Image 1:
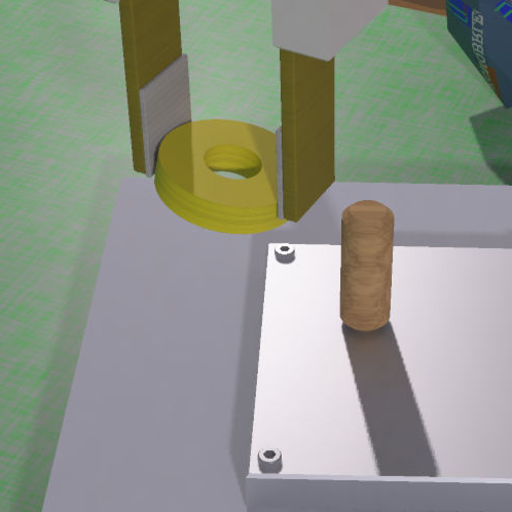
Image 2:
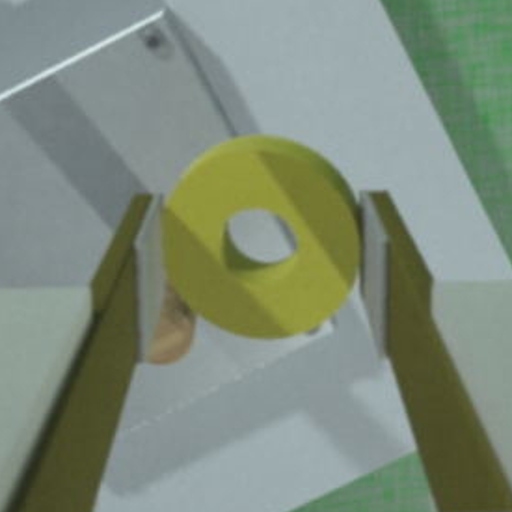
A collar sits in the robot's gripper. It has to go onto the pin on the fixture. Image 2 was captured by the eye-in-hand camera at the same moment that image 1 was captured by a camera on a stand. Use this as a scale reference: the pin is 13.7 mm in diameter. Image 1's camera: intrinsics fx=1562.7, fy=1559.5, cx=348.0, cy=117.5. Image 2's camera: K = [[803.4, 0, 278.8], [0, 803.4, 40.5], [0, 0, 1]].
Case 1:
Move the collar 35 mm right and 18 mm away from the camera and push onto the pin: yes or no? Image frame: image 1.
No. Swing the collar's back end 10° left and 2° away from the camera, pivoting on its leading end. Then make that move, and push it straight on.
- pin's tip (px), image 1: (368, 210)
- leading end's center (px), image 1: (227, 188)
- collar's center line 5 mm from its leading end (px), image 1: (230, 172)
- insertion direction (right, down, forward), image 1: [-0.02, 0.85, 0.52]
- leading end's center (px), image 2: (265, 226)
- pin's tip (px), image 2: (160, 340)
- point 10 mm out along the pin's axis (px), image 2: (154, 366)
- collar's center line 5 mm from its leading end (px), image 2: (261, 239)
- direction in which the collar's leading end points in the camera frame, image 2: [0.15, -0.21, 0.97]
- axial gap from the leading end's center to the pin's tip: 18 mm
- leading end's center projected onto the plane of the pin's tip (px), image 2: (265, 192)
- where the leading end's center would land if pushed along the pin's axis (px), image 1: (228, 250)

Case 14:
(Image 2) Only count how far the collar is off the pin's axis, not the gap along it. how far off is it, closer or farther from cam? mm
closer, 35 mm

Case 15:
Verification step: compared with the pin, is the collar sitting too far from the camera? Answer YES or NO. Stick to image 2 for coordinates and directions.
NO
